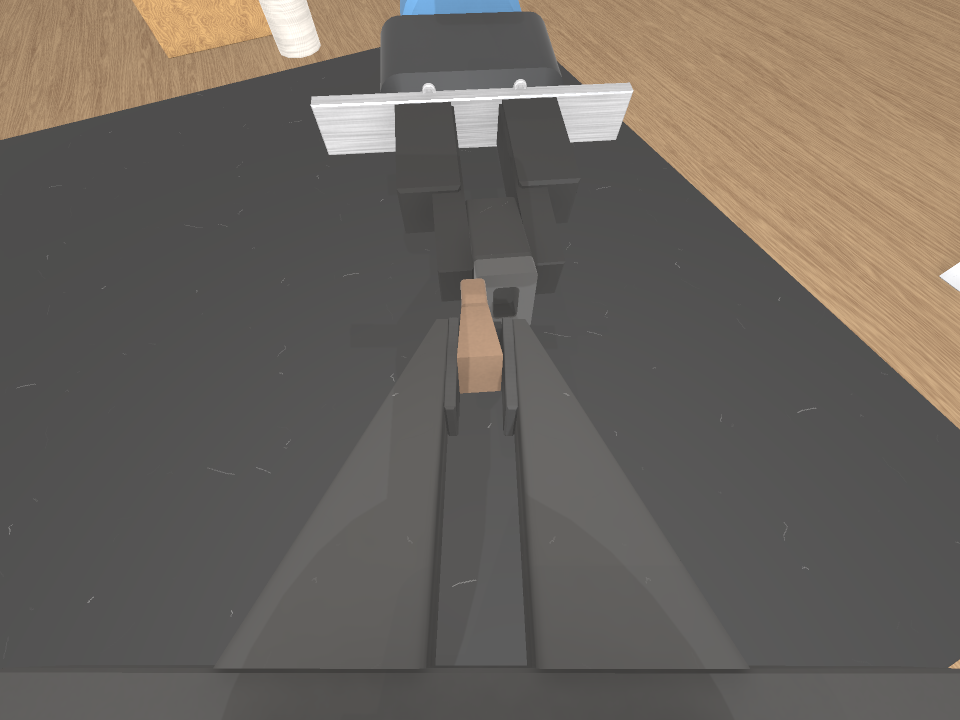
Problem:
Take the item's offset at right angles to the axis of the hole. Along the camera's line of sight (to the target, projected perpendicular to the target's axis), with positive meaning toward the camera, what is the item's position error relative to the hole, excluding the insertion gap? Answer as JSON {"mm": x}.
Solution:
{"mm": 10.8}
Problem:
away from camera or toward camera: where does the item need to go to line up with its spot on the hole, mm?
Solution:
away from camera, 10.8 mm
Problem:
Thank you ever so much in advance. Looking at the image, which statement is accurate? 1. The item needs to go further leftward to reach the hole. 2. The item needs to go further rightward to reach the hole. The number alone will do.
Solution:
2
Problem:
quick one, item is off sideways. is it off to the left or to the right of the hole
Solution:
to the left
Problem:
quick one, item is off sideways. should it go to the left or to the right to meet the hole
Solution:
to the right
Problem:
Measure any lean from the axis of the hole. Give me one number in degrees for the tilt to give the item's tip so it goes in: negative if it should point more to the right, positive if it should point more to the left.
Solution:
+2°
